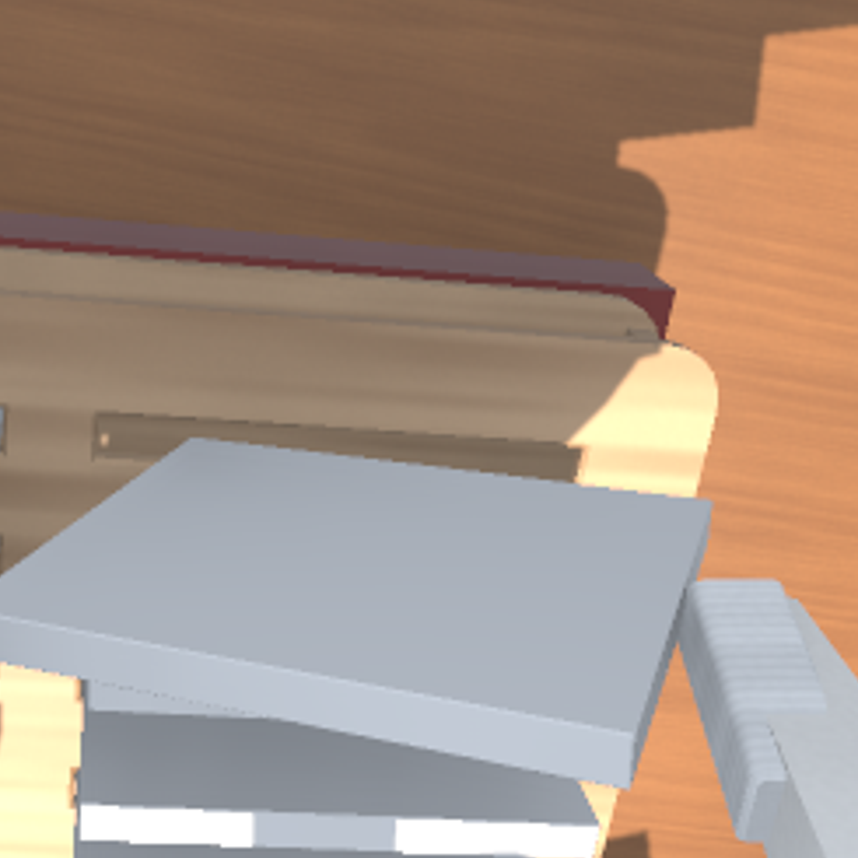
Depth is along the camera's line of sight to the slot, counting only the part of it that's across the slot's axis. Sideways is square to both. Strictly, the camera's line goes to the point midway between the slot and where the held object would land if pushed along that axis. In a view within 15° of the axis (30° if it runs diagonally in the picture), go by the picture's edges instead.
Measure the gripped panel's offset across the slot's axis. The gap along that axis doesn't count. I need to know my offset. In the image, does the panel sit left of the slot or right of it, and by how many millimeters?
Right of it, 7.3 mm
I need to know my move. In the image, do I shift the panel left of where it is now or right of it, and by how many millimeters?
Left of it, 7.3 mm
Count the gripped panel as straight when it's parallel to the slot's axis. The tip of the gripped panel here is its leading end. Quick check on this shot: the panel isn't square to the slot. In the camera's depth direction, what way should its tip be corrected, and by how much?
Toward the camera, 14°
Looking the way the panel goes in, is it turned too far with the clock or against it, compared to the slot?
Against it
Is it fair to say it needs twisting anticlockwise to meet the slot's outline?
No
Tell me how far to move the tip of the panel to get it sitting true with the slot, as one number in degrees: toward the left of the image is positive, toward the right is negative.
24°
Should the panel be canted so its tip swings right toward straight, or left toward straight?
Left
